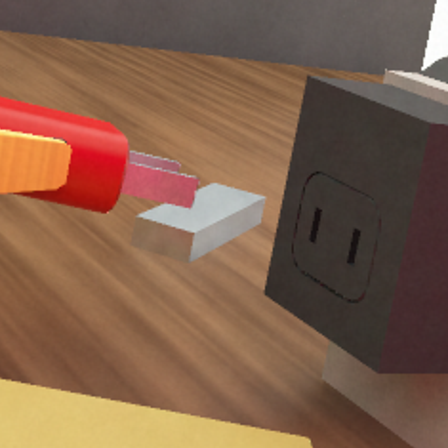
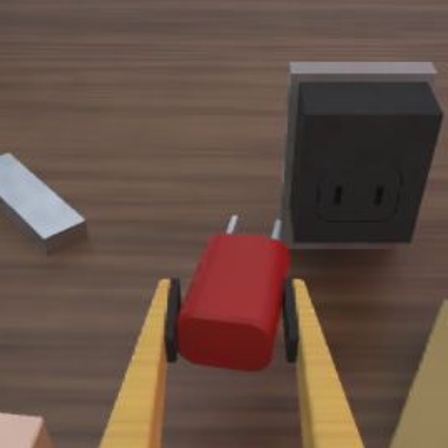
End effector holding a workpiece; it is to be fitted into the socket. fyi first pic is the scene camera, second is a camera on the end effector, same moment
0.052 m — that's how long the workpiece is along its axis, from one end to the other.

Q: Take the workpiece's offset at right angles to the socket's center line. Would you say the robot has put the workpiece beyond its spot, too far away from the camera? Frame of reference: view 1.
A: Yes
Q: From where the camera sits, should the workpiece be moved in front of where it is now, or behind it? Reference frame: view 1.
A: in front
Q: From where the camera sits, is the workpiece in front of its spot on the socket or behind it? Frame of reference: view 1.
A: behind
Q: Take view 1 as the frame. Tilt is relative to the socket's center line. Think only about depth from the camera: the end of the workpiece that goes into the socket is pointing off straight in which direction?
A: Toward the camera
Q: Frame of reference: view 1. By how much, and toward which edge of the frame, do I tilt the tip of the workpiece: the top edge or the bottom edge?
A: 9° toward the top edge
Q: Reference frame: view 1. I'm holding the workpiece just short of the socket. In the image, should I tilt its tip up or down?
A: Up
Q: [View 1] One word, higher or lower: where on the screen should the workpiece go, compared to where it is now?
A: lower
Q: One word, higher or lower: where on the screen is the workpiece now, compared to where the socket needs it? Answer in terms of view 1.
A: higher
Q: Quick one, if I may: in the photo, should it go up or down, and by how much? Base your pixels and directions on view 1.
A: Down, 8.2 mm
